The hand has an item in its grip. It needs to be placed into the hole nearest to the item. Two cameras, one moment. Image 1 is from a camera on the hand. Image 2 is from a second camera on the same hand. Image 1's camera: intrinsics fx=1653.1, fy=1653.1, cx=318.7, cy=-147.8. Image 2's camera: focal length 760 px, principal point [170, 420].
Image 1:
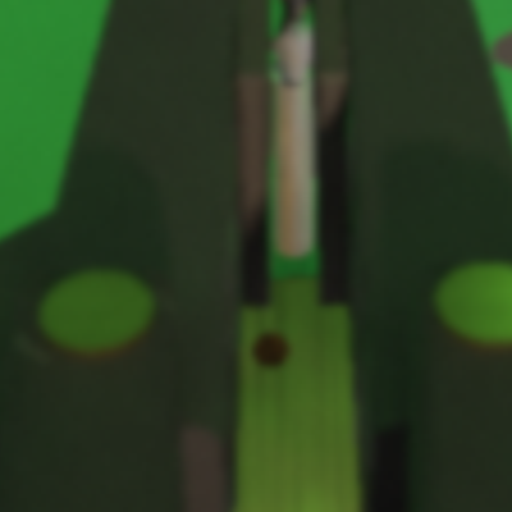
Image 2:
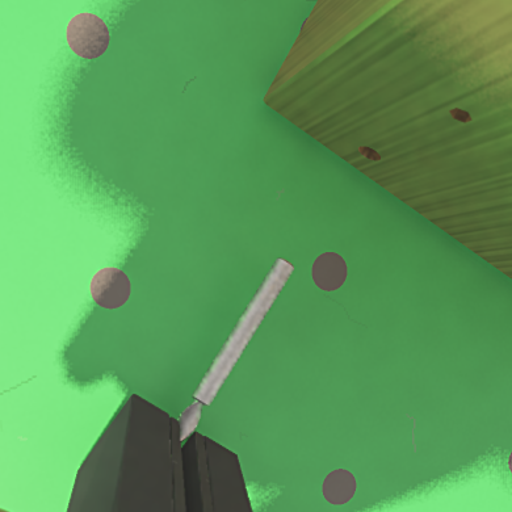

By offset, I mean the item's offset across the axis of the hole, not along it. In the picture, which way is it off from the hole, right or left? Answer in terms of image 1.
right
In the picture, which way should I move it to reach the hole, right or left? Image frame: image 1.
left
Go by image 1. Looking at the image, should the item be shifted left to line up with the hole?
Yes
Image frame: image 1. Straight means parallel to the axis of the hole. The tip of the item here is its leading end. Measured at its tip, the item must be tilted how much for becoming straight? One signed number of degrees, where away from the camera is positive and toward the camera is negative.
+4°
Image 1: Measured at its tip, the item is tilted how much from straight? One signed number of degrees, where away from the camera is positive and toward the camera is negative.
-4°
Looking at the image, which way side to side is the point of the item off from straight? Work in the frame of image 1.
Left
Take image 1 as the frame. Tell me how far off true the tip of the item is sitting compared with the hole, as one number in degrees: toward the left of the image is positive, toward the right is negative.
2°
